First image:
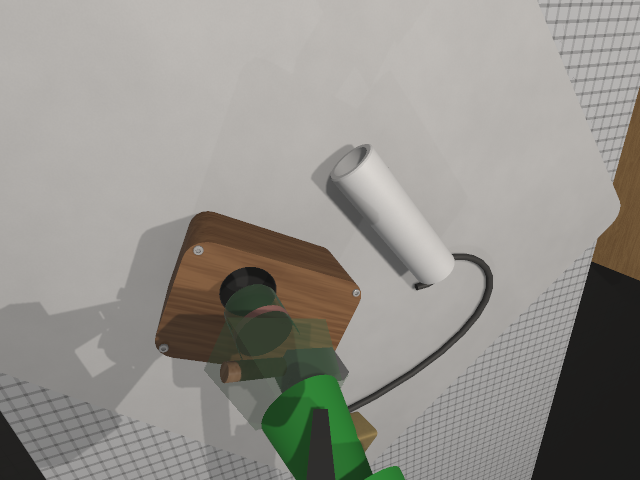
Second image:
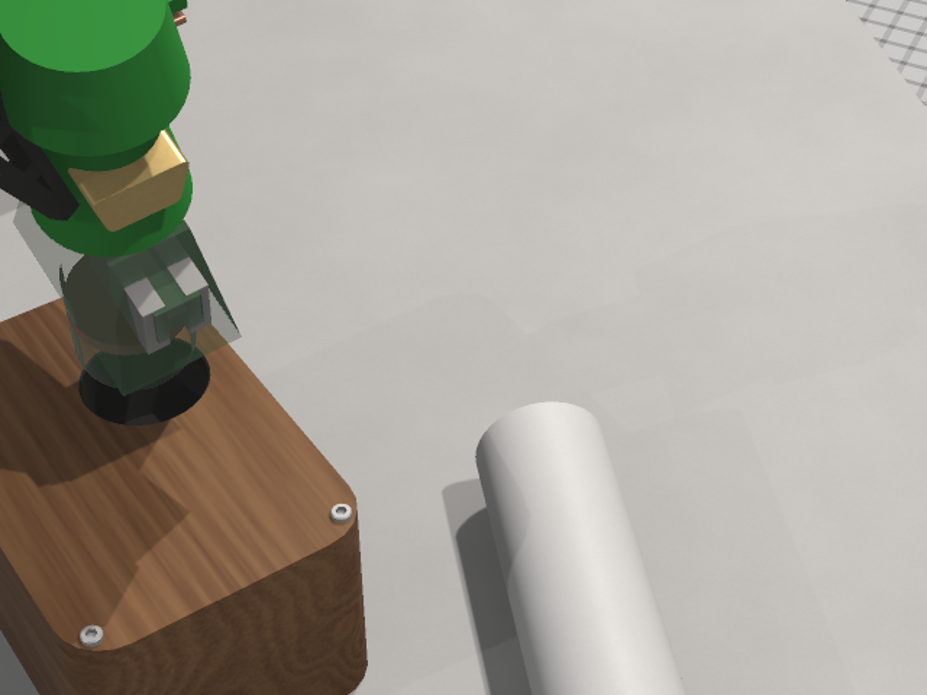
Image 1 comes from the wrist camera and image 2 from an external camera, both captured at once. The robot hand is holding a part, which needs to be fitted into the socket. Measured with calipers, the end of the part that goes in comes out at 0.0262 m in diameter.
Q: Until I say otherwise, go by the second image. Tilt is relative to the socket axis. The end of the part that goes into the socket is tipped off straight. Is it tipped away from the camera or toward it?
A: away
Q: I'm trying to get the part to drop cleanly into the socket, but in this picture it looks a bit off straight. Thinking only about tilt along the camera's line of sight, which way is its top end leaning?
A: Toward the camera
